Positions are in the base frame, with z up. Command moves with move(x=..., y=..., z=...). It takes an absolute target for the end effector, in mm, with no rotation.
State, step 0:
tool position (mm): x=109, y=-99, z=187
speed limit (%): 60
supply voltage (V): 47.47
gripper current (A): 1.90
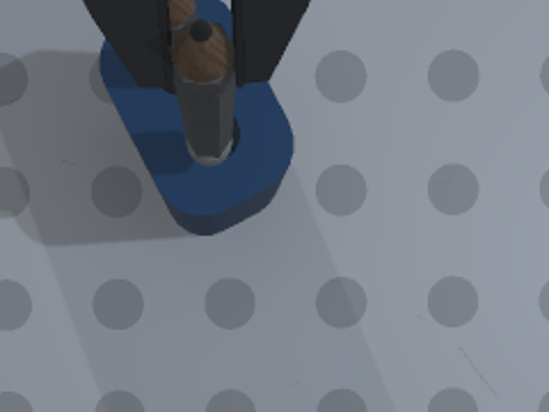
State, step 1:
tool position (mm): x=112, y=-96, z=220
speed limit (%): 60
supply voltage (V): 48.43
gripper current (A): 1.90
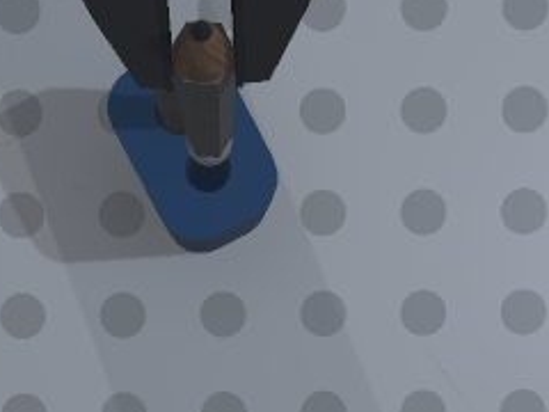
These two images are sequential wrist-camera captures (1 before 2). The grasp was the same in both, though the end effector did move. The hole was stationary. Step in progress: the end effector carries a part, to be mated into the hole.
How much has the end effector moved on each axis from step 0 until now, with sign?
x=3, y=3, z=33

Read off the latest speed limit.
60%

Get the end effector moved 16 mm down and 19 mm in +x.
move(x=131, y=-96, z=204)
